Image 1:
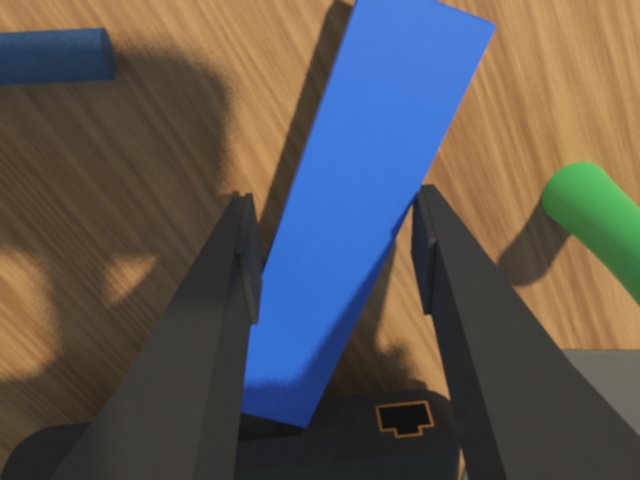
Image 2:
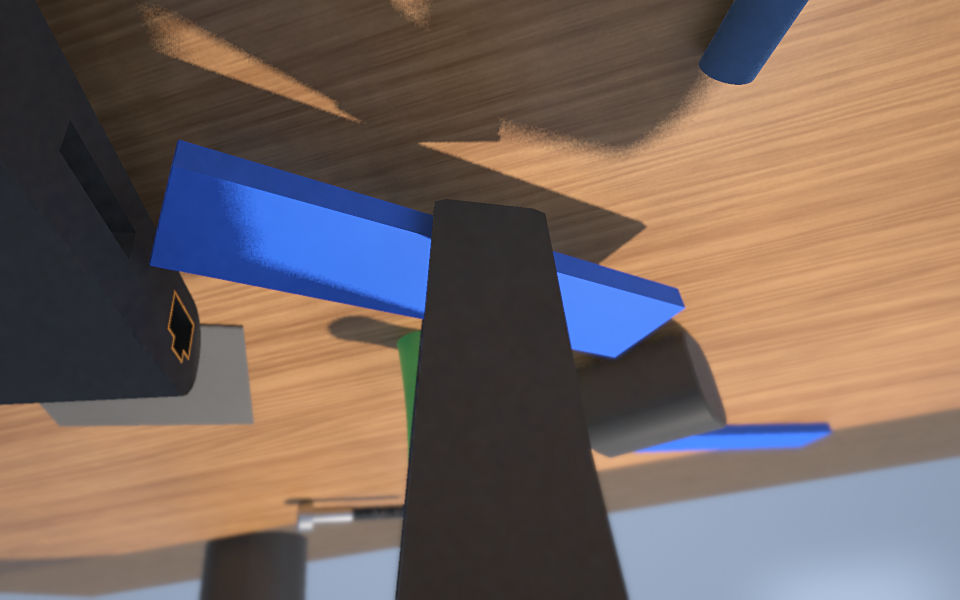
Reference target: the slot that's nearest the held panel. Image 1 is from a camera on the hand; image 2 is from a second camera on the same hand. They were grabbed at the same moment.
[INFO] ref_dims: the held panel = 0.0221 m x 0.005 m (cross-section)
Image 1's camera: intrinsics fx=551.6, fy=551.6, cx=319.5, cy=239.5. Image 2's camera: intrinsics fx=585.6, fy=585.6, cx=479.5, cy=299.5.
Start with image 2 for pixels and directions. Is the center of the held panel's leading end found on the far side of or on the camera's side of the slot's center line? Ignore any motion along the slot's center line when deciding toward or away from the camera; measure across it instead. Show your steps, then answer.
Image 2: tip at [162, 206], slot at [102, 197]
Image 1: tip at [262, 409], slot at [256, 431]
Let g be the gap along the axis, d the offset away from image 2's camera, and s the offset downward in image 2
s ≈ 1.2 mm
In image 2 it looks 7.0 mm out along the axis: 0.93 g + 0.38 d = 7.0
In image 1 it looks 2.5 mm across the axis (right is positive): 0.87 d + 0.49 s = 2.5
Solving: g = 6.6 mm, d = 2.2 mm
Final answer: far side

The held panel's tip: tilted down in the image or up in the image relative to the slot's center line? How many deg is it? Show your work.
Tip at [162, 206]
50 mm back along its center line: [465, 280]
If it were straight, that would be at [506, 208]
The difference has a component of 78.2 px down in the image
At about 5.89 px/mm, that's 78.2 / 5.89 = 13.3 mm
Its rear end leans asin(13.3 / 50) = 15° that way, so its tip points up in the image
Final answer: 15 degrees up

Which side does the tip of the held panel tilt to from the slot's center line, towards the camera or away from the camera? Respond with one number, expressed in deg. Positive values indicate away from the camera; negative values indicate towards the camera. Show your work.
If it were straight, the held panel would be seen about 72° from end-on
It's seen about 90° from end-on
Its rear end leans 90 - 72 = 18° away from the camera, so its tip points towards the camera
Final answer: -18

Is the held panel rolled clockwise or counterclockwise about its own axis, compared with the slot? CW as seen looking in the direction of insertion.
clockwise
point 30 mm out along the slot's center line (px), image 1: [237, 337]
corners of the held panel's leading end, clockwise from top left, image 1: [219, 391], [306, 412], [306, 428], [216, 406]
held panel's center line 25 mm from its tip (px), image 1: [294, 332]
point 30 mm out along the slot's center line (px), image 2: [330, 198]
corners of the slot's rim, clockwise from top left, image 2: [70, 119], [135, 232], [129, 260], [59, 151]
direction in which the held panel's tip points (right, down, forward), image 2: [-0.85, -0.19, -0.49]
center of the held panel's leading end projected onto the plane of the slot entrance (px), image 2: [110, 206]
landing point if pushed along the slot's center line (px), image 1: [266, 428]

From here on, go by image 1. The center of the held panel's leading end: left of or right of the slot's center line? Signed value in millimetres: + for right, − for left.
2.5

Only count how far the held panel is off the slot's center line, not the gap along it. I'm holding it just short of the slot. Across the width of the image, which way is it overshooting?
To the right.
